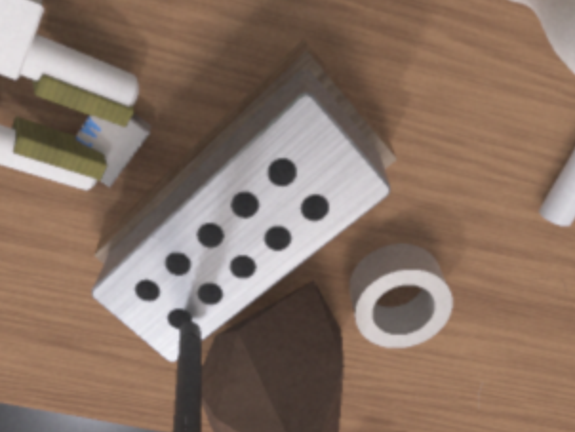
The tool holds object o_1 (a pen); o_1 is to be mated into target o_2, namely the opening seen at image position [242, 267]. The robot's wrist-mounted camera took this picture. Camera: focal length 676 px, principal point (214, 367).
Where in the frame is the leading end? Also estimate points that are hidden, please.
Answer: (190, 330)

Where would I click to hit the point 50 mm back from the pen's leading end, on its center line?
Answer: (188, 405)

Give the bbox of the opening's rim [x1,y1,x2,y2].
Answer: [229, 254, 256, 279]

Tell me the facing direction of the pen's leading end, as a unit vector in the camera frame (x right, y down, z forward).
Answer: [-0.02, -0.46, 0.89]

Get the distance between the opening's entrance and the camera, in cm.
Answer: 21.8 cm

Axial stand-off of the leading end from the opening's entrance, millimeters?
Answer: 4 mm

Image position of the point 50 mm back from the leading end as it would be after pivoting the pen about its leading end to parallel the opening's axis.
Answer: (169, 429)

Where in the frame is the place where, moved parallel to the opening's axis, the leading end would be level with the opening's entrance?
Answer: (191, 323)

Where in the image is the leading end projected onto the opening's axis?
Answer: (242, 273)

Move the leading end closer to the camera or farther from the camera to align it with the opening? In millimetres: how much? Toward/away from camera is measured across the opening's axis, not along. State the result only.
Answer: closer, 24 mm

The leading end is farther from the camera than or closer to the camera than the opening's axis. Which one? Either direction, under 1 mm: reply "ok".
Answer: farther

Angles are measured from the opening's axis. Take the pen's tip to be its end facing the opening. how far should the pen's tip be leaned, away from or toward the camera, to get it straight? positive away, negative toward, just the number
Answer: -10°

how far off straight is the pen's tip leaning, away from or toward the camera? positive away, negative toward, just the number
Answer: +10°

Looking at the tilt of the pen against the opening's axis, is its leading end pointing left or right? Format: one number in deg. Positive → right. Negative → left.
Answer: -5

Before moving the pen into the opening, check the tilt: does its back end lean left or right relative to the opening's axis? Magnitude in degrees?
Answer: right, 5°
